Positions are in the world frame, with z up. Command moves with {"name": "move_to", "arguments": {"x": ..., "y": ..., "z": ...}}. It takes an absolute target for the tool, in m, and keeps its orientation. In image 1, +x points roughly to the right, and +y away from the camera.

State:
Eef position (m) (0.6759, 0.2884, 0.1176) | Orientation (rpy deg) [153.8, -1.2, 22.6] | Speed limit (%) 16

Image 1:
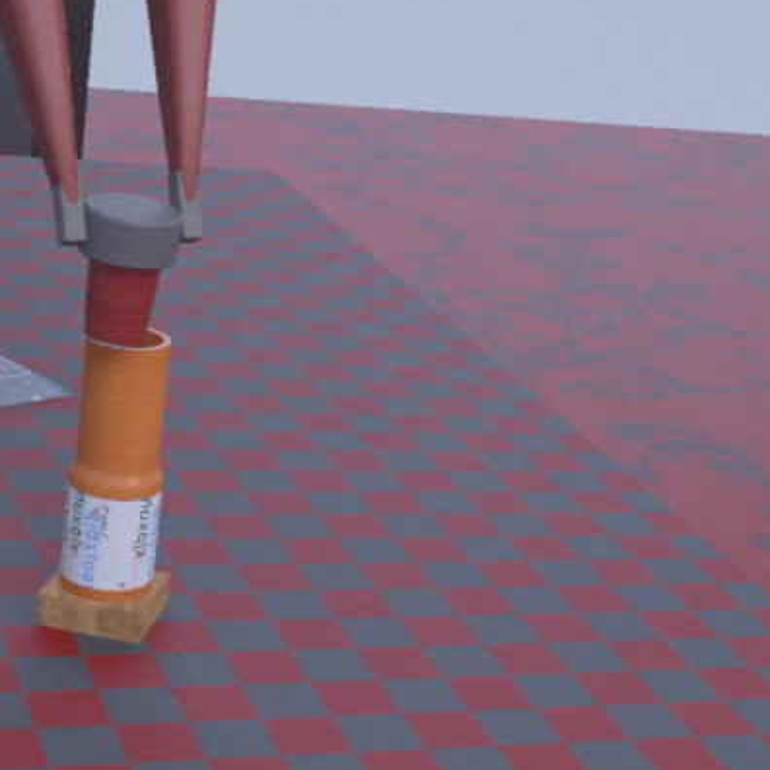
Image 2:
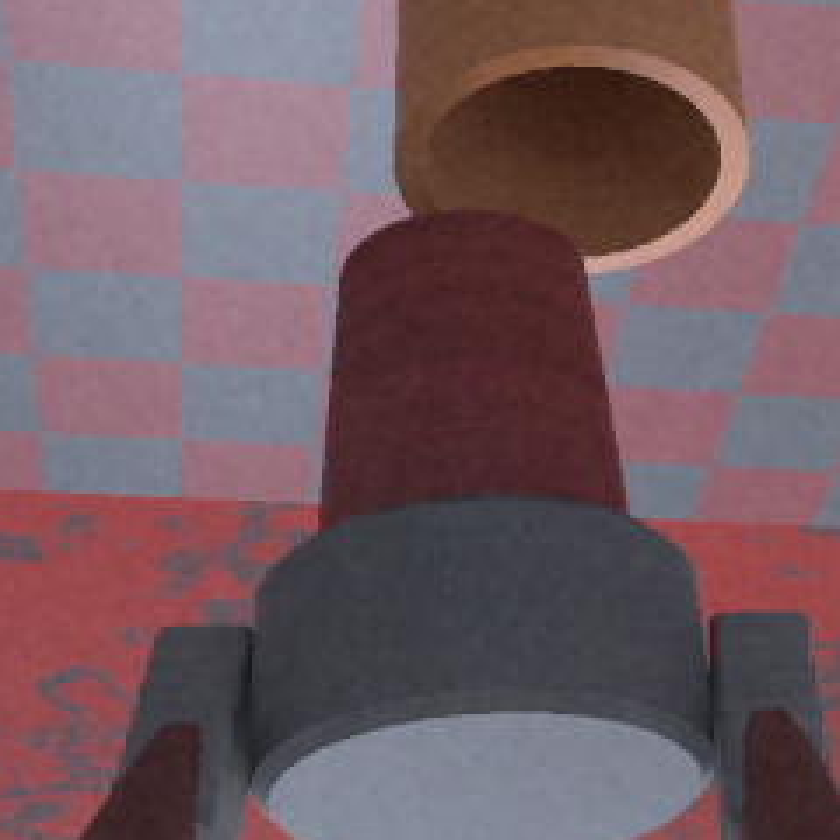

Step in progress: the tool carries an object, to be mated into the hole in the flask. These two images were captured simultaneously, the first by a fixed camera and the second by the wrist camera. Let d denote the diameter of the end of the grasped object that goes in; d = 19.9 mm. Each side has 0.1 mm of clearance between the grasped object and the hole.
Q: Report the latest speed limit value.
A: 16%
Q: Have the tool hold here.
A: {"name": "move_to", "arguments": {"x": 0.6759, "y": 0.2884, "z": 0.1176}}
